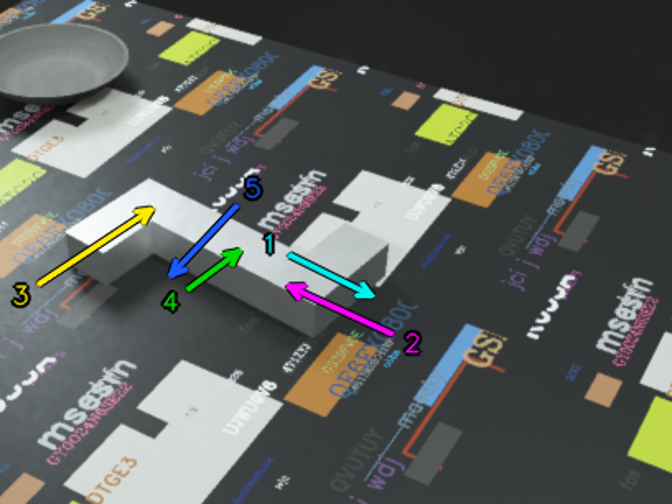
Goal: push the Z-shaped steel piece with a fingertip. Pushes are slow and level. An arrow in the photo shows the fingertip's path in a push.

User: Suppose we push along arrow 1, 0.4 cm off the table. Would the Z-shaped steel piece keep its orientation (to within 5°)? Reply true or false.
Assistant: false
